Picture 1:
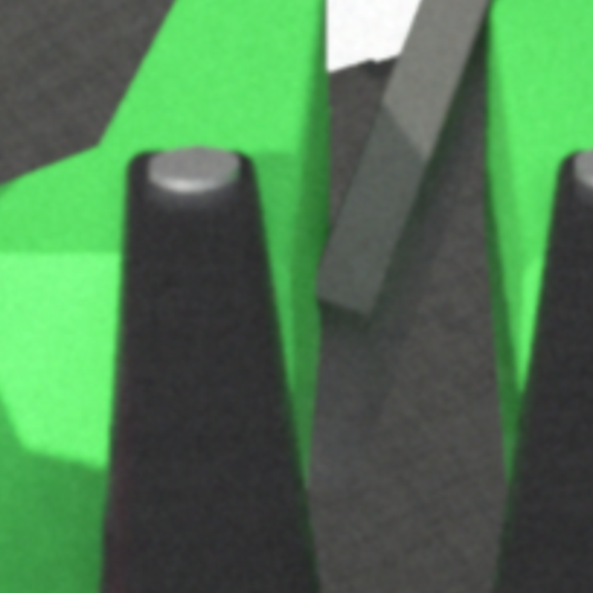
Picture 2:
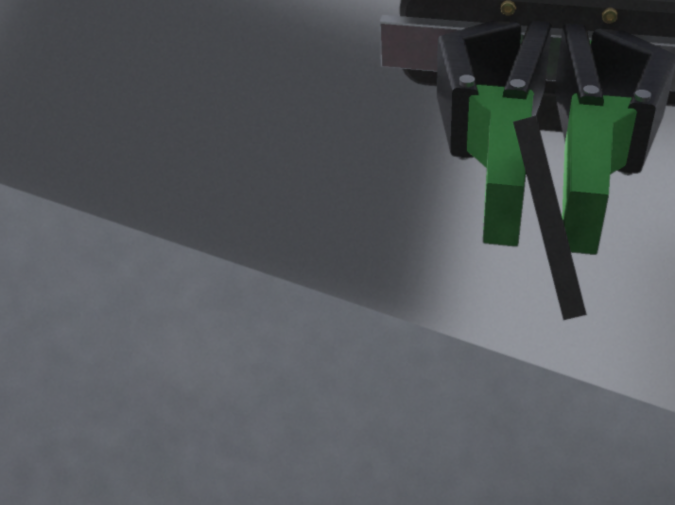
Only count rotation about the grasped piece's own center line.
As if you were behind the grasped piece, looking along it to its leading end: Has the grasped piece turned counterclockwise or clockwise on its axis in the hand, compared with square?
Clockwise
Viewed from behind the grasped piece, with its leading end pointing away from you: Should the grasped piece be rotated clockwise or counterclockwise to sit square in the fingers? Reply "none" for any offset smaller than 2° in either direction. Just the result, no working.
Counterclockwise
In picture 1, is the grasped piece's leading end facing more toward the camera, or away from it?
Away
